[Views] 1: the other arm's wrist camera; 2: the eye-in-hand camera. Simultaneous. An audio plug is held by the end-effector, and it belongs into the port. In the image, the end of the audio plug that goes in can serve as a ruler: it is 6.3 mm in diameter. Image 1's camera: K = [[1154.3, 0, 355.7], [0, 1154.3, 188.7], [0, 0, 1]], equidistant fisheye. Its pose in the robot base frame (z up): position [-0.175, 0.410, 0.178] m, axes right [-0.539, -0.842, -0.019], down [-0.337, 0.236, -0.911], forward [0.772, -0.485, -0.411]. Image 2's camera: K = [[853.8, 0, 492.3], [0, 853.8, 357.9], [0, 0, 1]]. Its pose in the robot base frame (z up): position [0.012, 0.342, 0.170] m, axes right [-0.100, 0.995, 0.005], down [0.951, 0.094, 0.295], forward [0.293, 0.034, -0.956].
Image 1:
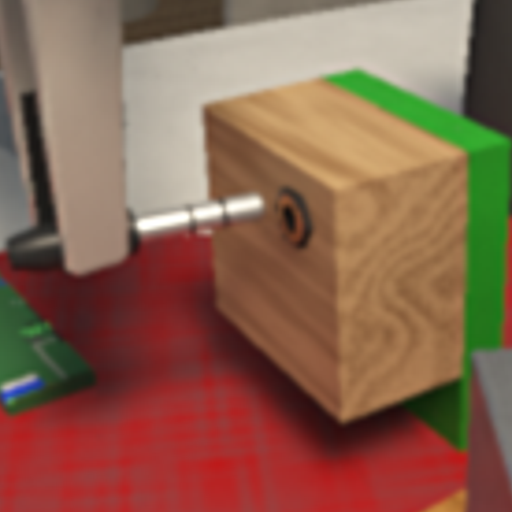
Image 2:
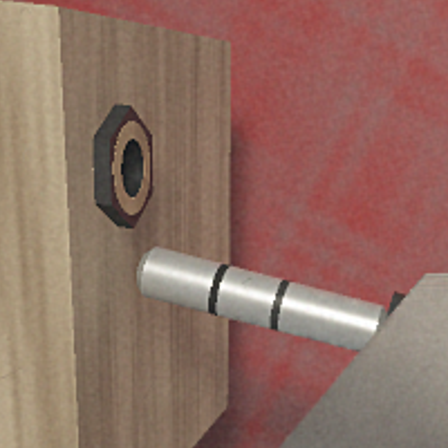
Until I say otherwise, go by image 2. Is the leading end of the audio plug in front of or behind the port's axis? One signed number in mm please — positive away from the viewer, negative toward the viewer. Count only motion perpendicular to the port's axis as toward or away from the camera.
3.5

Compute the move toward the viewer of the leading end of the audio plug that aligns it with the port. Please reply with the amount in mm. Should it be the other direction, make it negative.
3.5

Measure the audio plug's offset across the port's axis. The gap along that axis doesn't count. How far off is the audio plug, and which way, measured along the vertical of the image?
11.8 mm toward the bottom

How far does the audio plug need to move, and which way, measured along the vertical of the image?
11.8 mm toward the top

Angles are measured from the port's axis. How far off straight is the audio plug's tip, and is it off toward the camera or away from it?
2°, toward the camera

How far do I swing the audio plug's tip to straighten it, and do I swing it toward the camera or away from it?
2°, away from the camera
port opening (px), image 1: (290, 218)
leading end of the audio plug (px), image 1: (261, 205)
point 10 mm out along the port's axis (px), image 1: (249, 230)
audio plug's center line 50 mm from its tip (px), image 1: (44, 248)
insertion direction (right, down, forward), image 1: [0.84, -0.24, 0.48]
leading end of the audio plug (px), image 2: (143, 269)
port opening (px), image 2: (132, 168)
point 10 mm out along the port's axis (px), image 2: (219, 177)
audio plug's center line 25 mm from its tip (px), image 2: (344, 321)
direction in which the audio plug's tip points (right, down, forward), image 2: [-0.96, -0.25, -0.09]
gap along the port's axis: 0.5 mm
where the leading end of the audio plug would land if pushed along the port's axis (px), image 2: (139, 269)
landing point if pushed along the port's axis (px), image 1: (263, 205)

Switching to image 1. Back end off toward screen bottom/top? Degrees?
Toward screen top, 4°

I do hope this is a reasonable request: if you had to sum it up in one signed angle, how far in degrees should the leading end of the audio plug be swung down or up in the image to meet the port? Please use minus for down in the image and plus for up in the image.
+4°

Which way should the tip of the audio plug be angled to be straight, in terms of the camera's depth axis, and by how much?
Away from the camera, 9°
